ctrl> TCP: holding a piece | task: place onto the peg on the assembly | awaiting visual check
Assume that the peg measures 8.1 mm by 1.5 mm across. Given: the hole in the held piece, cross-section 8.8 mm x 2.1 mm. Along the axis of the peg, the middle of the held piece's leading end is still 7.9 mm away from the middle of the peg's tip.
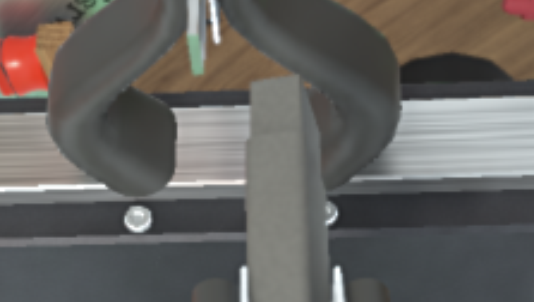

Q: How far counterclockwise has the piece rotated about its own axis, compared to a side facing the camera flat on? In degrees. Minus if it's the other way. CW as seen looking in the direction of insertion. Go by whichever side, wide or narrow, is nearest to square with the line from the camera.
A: 11.1
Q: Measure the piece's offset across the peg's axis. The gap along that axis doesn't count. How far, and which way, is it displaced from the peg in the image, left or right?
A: 11.7 mm right
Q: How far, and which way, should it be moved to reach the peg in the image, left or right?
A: 11.7 mm left
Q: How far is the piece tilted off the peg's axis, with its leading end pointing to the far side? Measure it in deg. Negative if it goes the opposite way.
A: 0.1
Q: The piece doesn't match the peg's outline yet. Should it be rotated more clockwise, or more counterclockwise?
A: It should be rotated more clockwise.
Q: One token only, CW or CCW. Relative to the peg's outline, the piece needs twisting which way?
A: CW
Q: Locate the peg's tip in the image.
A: (195, 55)
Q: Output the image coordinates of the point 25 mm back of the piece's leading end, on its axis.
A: (289, 278)
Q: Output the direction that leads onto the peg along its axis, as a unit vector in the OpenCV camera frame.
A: [0.01, -0.89, 0.45]
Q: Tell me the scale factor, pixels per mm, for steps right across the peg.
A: 7.7
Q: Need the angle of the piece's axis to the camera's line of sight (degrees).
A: 53.1°
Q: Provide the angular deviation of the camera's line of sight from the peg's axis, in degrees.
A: 50.9°
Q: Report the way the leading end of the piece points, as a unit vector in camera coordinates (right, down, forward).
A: [0.00, -0.89, 0.45]
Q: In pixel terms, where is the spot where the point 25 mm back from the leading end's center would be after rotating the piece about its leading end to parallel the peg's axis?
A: (288, 278)
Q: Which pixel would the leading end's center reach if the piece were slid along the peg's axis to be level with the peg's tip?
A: (285, 58)
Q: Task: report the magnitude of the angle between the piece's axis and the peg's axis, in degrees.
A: 0.5°
